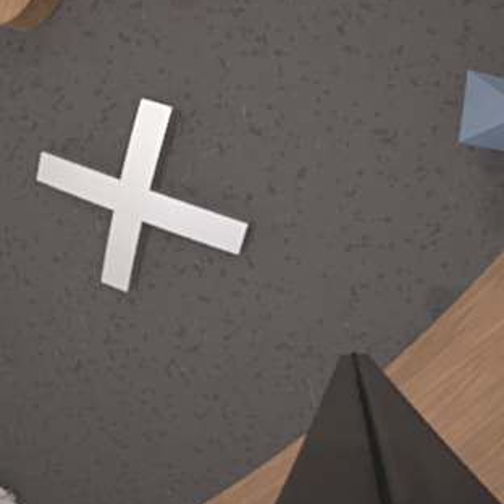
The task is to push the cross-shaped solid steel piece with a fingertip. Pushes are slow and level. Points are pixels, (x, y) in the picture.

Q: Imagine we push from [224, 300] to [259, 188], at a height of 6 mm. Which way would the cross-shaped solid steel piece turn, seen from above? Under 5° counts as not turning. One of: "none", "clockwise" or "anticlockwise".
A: anticlockwise
